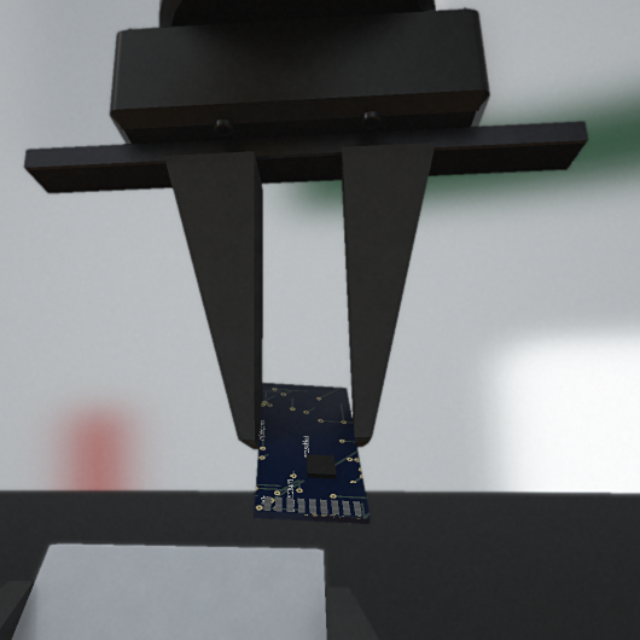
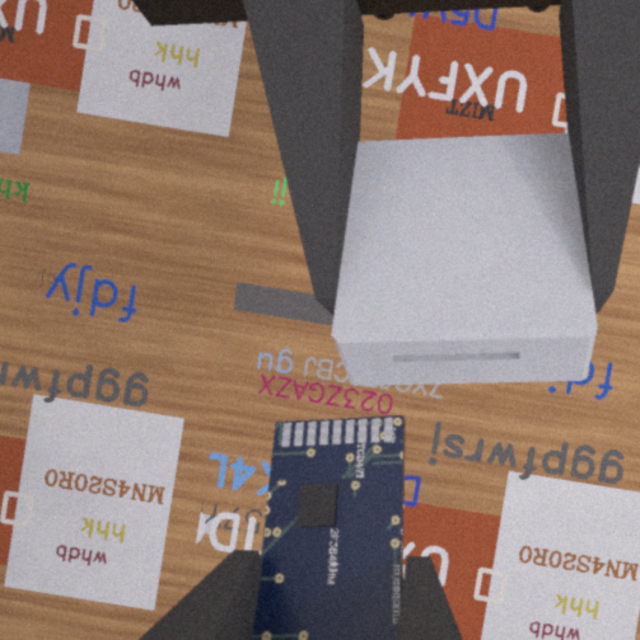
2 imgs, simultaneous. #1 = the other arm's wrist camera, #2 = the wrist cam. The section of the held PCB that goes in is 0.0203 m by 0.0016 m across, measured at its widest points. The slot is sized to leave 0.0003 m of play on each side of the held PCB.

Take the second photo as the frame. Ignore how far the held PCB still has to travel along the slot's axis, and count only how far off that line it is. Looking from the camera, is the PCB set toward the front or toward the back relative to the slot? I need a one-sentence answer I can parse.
It is set toward the back.

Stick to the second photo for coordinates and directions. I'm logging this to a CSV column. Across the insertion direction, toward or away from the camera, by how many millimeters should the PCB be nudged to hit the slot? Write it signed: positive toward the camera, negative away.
3.1

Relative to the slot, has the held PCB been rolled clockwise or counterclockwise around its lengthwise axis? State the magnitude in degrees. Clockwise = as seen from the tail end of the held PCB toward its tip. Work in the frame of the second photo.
Counterclockwise, 3°

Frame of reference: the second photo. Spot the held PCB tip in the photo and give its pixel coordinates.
(340, 419)

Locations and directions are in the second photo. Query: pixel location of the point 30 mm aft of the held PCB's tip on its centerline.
(326, 638)

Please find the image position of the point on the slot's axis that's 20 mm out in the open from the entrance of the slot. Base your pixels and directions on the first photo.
(214, 473)

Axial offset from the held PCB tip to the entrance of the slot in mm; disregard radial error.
10.5 mm

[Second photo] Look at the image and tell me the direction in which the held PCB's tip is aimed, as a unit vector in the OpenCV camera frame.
[-0.02, -0.88, 0.47]

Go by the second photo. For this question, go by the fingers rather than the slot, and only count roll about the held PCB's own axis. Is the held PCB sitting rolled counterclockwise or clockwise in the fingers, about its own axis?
Counterclockwise

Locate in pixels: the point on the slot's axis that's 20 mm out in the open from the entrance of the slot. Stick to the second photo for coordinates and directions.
(455, 476)

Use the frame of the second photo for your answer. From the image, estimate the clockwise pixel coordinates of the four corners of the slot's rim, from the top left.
(391, 355), (520, 352), (519, 359), (393, 362)

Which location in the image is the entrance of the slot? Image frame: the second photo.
(455, 357)

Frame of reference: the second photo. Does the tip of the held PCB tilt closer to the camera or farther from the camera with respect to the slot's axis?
Closer

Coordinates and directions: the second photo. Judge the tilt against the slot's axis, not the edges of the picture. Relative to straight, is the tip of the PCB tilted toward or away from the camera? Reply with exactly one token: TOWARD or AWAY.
TOWARD

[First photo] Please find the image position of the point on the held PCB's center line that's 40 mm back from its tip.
(305, 398)

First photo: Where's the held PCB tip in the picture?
(311, 518)

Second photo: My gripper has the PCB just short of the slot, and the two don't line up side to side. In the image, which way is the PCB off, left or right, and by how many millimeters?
Left, 17.8 mm

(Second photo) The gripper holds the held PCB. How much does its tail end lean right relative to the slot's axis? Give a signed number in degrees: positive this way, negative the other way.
+2

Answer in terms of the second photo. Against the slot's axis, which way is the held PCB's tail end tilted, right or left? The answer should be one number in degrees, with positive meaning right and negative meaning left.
+2

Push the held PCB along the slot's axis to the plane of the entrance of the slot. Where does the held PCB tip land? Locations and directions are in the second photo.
(347, 361)

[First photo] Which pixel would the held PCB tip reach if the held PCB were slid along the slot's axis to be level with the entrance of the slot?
(313, 571)

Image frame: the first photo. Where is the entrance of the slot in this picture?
(199, 568)

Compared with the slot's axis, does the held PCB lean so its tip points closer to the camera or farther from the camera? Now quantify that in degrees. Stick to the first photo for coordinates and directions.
Closer, 9°

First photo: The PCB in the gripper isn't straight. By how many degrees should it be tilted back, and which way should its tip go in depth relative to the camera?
9°, tip away from the camera

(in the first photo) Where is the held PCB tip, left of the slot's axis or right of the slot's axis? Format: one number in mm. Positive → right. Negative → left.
+18.0

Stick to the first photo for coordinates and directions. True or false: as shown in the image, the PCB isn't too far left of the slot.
True
